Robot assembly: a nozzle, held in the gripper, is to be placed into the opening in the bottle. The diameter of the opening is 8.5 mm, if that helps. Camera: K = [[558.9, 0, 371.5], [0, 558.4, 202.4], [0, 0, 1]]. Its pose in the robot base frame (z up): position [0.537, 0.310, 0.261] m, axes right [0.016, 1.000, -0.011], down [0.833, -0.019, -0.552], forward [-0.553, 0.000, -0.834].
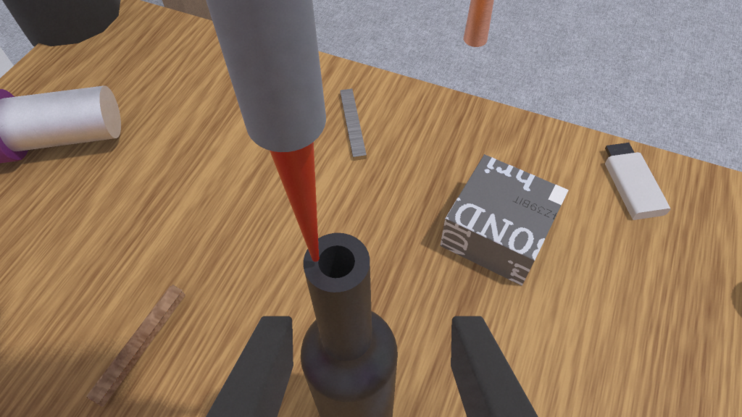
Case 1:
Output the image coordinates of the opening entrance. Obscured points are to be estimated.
(336, 261)
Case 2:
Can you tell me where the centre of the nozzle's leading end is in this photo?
(315, 258)
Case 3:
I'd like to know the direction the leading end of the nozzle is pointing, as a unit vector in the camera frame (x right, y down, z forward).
[0.01, 0.52, 0.85]
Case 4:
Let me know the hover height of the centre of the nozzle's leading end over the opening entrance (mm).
2.8
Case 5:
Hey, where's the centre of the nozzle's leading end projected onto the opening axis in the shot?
(335, 255)
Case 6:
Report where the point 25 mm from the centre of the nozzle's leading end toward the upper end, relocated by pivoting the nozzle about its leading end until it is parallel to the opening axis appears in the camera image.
(303, 196)
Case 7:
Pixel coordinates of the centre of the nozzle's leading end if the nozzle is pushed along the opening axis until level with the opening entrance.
(316, 264)
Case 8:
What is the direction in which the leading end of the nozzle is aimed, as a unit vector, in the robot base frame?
[-0.04, 0.00, -1.00]
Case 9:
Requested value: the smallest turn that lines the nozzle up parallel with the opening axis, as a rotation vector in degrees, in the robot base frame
[0, -2, 0]
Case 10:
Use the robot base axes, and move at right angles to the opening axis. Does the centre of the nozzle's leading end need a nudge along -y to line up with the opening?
no
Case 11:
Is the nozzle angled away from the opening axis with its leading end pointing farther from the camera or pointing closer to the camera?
farther
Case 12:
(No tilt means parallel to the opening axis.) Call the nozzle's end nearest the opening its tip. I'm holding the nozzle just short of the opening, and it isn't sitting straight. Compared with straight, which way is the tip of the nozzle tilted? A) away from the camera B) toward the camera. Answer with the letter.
A
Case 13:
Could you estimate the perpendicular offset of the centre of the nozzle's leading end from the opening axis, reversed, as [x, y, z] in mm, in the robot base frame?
[-0.6, 4.6, 0.0]
